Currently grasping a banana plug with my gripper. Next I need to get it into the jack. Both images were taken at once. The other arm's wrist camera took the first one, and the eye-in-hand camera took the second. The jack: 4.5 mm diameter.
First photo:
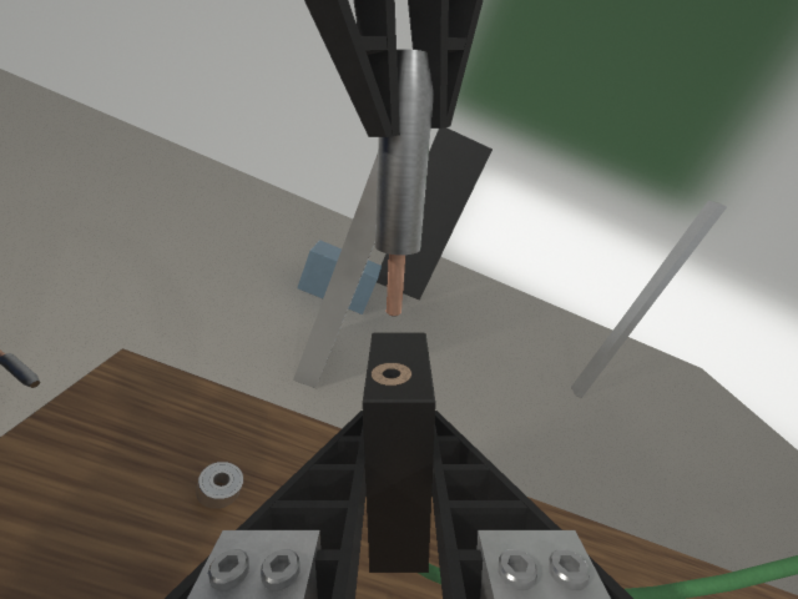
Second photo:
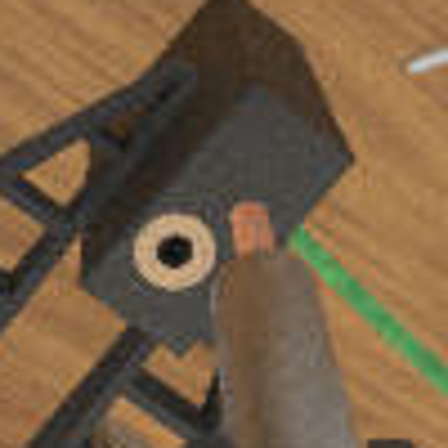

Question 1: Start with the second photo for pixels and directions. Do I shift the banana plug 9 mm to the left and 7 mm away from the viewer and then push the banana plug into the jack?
No. Tilt the banana plug's rear end 5° toward the viewer, pivoting on its leading end. Then make that move, and slide it straight in.
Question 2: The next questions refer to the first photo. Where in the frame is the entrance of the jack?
(391, 373)
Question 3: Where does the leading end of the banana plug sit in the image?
(393, 313)
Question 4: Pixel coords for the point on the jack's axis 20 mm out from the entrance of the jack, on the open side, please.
(390, 296)
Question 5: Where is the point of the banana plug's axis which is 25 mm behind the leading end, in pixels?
(399, 218)
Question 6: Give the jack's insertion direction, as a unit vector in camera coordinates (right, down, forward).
[0.00, 0.93, 0.37]
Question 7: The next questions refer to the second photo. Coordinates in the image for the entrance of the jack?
(175, 251)
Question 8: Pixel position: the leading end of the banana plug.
(248, 214)
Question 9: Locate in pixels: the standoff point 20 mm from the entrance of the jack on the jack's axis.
(182, 326)
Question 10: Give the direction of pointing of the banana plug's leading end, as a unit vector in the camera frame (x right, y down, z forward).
[-0.10, -0.34, 0.93]
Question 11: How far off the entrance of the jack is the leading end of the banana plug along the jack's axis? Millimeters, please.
11 mm
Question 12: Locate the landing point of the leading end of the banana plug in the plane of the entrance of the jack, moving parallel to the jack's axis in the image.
(240, 181)
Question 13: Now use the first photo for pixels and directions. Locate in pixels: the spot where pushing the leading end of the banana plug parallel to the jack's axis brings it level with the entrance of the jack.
(393, 349)
